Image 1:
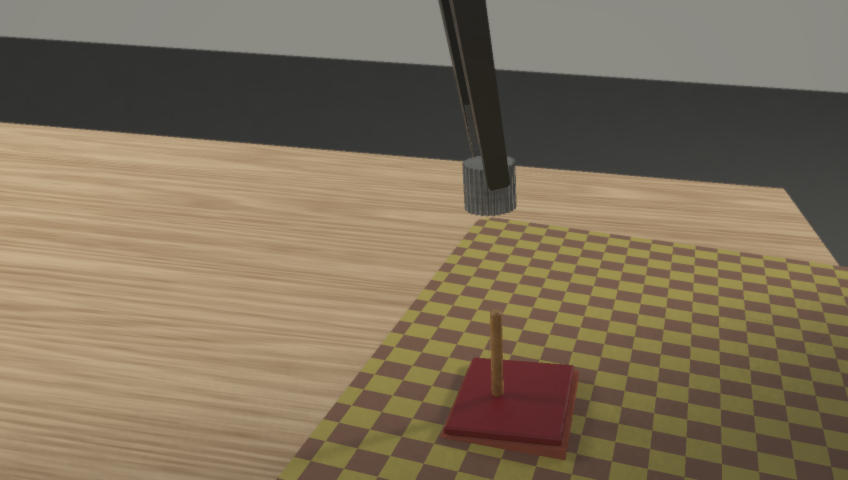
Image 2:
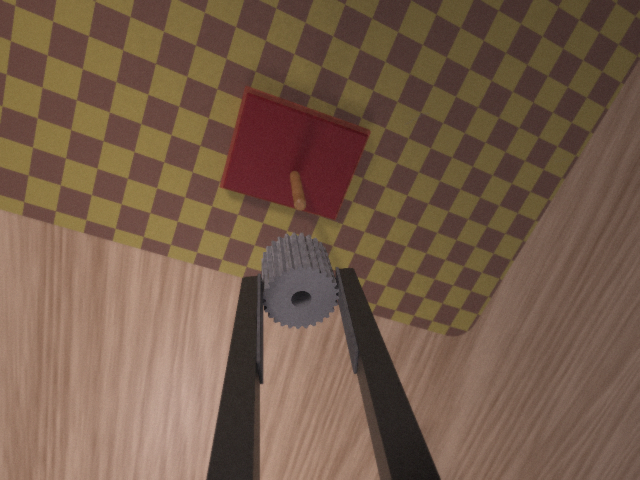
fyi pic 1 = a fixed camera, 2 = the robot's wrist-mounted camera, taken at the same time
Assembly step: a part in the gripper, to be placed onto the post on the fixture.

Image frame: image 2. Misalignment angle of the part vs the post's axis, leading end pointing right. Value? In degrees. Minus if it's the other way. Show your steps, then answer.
Leading end at (295, 262)
10 mm back along its center line: (298, 280)
If it were straight, that would be at (297, 279)
The difference has a component of 0.9 px right
At about 3.47 px/mm, that's 0.9 / 3.47 = 0.3 mm
Its rear end leans asin(0.3 / 10) = 2° that way, so its leading end points left
=> -2

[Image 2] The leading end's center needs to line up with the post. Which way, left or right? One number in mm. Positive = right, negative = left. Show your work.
Leading end at (295, 262), post at (300, 205)
Gap along the axis ≈ 44.0 mm
Pushed straight on, it lands at (288, 207)
Its miss has a component of 11.7 px left
Scale that way ≈ 2.43 px/mm
Offset = 11.7 / 2.43 = 4.8 mm
=> +4.8
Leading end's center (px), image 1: (490, 207)
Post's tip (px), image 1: (495, 311)
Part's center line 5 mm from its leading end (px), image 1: (490, 195)
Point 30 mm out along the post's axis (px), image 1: (494, 243)
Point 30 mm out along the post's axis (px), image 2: (306, 239)
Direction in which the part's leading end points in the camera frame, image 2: [-0.15, -0.48, 0.87]
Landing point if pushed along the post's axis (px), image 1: (492, 306)

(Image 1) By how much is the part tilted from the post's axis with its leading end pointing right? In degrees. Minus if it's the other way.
+1
